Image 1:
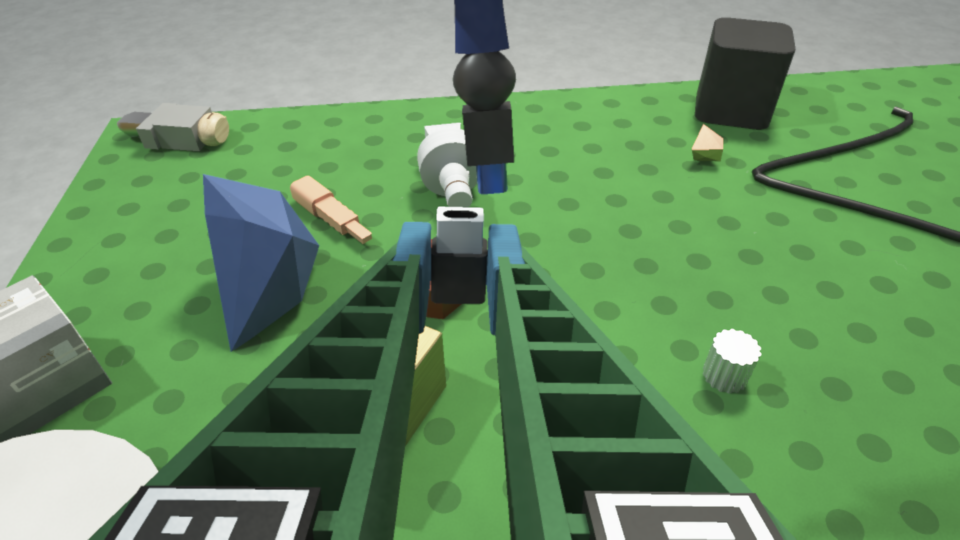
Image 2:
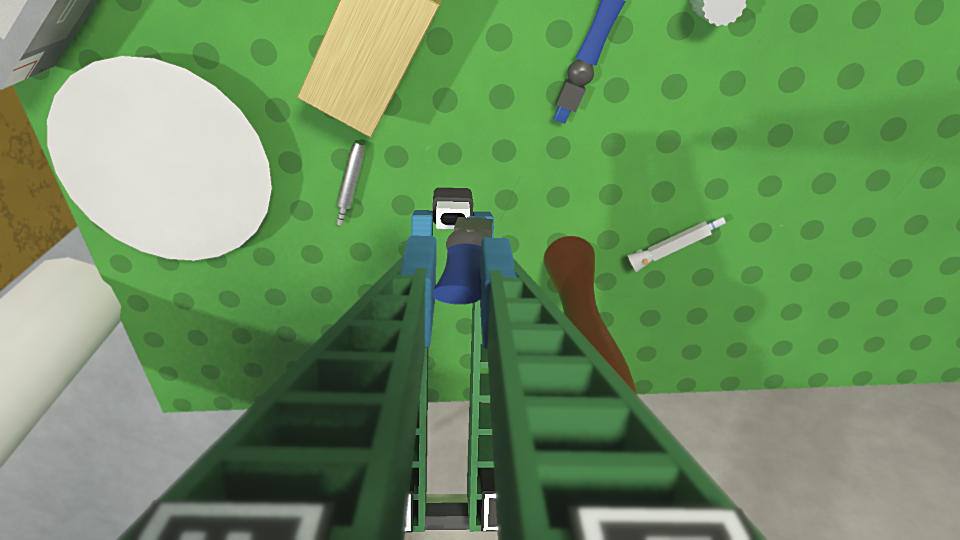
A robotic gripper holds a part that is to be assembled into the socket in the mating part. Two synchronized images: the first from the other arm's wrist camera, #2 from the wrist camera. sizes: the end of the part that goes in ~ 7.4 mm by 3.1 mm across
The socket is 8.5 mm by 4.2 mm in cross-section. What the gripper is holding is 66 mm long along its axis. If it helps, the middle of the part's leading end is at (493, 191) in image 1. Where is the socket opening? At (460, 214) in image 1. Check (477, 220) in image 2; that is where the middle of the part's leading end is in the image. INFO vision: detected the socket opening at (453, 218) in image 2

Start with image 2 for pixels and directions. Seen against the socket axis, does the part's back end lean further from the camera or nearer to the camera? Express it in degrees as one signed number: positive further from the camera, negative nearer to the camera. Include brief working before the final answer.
If it were straight, the part would be seen about 17° from end-on
It's seen about 16° from end-on
Its back end leans 17 - 16 = 1° nearer to the camera, so its tip points further from the camera
Answer: -1
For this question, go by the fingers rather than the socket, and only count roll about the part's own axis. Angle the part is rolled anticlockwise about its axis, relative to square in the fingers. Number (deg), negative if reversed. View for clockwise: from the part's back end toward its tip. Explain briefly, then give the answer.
Across its tip, its midline runs from (466, 219) to (487, 220)
Square in the fingers, that would run from (466, 219) to (487, 220)
So it's rolled about 0°
Answer: 0
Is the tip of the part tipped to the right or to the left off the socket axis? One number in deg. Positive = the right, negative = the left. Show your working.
Tip at (477, 220)
50 mm back along its center line: (462, 271)
If it were straight, that would be at (485, 275)
The difference has a component of 22.4 px to the left
At about 3.83 px/mm, that's 22.4 / 3.83 = 5.8 mm
Its back end leans asin(5.8 / 50) = 7° that way, so its tip points to the right
Answer: 7
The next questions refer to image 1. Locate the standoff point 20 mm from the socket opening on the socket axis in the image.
(462, 137)
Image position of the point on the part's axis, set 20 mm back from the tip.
(486, 111)
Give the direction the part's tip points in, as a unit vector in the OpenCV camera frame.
[0.08, 0.85, 0.52]
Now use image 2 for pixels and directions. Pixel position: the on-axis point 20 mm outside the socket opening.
(453, 237)
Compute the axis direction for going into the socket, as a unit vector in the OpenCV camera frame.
[-0.05, -0.36, 0.93]
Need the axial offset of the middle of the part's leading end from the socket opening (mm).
5.9 mm
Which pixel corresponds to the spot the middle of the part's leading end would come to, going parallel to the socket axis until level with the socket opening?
(476, 215)
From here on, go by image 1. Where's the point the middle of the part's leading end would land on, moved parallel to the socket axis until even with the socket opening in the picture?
(491, 212)
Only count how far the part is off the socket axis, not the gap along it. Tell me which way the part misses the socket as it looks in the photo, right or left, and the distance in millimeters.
Right, 7.9 millimeters
